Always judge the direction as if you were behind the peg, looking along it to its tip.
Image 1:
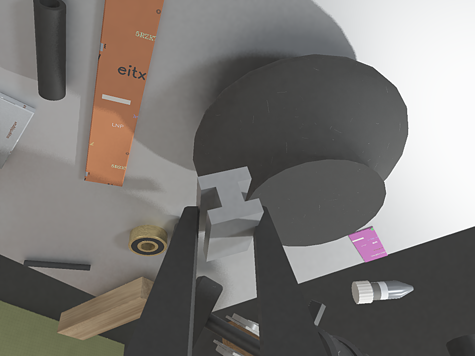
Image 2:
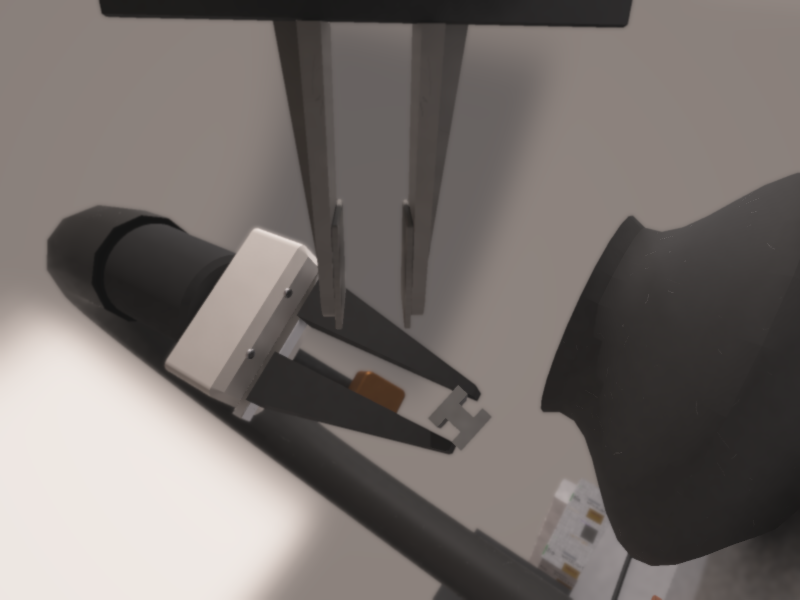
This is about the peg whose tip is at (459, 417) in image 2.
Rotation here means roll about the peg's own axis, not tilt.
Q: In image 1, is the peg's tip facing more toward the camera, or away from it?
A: away
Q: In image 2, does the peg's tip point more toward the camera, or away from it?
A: toward
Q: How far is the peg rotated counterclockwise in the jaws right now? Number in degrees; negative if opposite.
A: 16
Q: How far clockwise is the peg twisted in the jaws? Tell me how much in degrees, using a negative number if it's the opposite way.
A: -16
